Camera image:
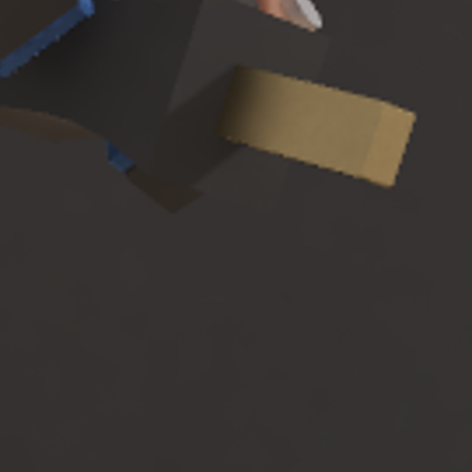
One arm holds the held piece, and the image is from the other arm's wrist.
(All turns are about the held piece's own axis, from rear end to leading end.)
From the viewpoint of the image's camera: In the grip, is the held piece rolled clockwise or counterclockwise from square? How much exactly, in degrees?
15.9° counterclockwise
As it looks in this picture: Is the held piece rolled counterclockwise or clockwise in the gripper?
counterclockwise
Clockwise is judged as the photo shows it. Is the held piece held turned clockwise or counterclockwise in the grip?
counterclockwise
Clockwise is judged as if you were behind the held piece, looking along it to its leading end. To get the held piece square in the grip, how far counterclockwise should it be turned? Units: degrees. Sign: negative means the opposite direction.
15.9
